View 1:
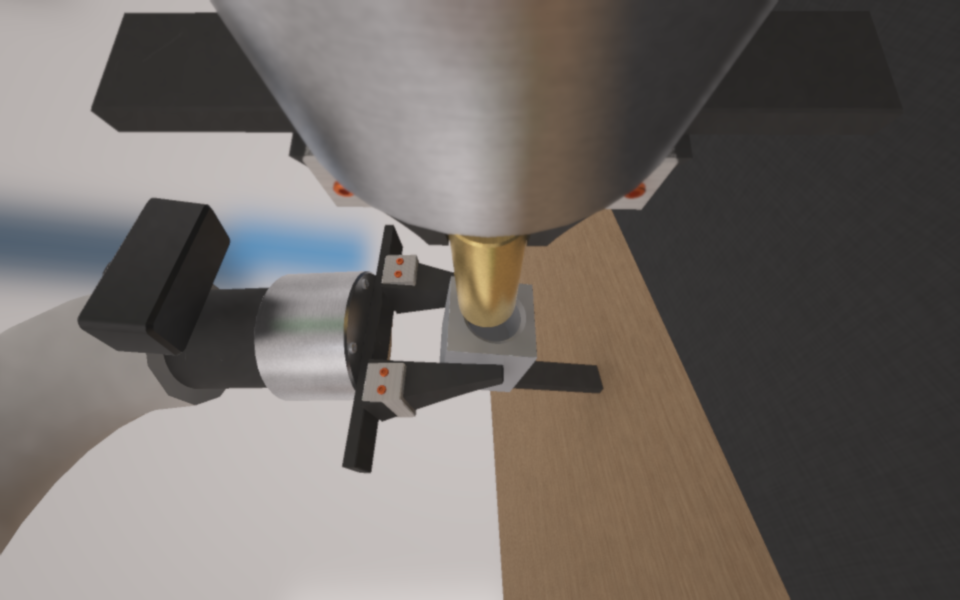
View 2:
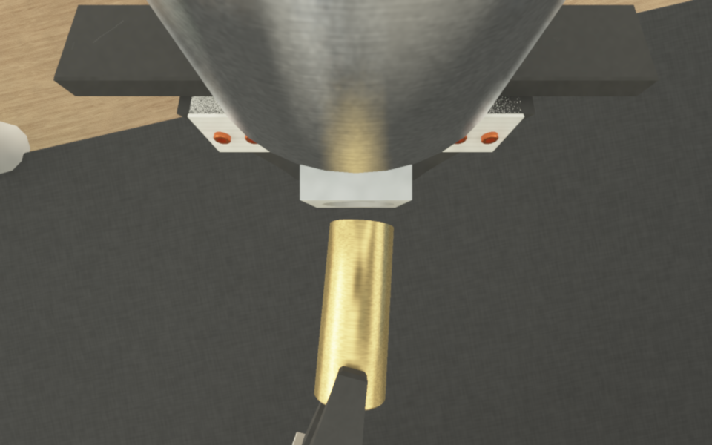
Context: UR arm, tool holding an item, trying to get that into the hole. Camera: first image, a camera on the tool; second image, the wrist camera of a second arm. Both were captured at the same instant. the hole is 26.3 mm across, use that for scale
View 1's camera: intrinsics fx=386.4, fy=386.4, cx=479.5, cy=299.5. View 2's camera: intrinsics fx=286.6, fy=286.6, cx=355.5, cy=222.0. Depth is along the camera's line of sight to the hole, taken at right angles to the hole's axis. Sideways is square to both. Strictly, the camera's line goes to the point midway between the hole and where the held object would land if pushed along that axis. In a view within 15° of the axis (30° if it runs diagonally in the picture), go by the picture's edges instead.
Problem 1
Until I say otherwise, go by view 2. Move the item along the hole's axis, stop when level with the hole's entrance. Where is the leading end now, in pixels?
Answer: (361, 203)
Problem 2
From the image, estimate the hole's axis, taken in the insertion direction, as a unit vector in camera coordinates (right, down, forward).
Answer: [0.00, -1.00, 0.01]
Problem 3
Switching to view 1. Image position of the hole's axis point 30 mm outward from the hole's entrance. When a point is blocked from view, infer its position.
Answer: (509, 279)
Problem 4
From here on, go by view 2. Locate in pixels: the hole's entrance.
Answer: (357, 204)
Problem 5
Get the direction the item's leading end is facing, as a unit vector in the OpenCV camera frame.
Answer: [0.07, -0.98, 0.19]
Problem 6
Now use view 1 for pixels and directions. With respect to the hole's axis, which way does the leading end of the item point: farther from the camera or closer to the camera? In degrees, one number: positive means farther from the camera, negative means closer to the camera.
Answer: 7.5
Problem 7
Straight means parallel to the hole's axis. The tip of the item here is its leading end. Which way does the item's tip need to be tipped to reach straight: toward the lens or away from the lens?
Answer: Toward the lens, by 7.5°.
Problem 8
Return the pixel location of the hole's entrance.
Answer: (494, 314)
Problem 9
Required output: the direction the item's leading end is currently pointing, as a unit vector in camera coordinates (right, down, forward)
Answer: [0.01, 0.44, 0.90]
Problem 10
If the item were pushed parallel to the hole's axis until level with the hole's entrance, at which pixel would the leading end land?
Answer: (483, 310)
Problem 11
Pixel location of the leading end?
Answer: (487, 300)
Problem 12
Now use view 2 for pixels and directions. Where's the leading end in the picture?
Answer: (361, 226)
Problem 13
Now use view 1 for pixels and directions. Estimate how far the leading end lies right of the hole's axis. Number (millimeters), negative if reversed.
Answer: -5.7
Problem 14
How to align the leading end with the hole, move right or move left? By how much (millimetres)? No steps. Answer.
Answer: Right, 5.7 mm
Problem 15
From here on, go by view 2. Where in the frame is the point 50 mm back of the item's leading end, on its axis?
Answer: (352, 358)
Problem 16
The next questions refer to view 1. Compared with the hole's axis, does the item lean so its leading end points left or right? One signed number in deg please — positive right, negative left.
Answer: 8.3
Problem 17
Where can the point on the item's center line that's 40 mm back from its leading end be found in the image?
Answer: (487, 251)
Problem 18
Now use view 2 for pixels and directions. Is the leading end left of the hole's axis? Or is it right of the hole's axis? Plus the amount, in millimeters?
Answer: Right, 1.6 mm
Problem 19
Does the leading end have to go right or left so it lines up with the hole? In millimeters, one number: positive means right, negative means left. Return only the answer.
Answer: -1.6
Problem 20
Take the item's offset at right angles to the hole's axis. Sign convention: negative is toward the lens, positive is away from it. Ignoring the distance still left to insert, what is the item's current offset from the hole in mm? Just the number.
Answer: -5.5
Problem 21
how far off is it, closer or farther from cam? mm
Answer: closer, 5.5 mm
